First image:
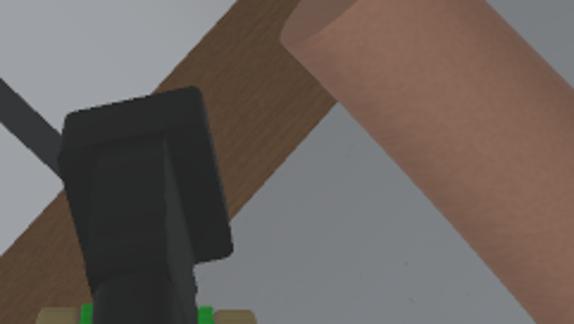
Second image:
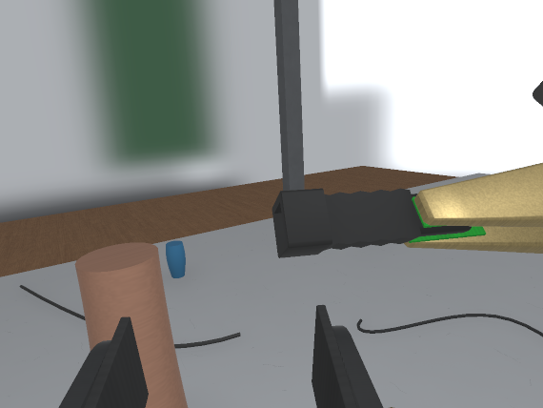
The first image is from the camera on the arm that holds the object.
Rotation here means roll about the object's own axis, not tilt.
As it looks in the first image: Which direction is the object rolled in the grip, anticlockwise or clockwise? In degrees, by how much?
13.6 degrees anticlockwise

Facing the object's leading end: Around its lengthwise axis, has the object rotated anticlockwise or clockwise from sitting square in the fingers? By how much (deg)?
13.6 degrees clockwise
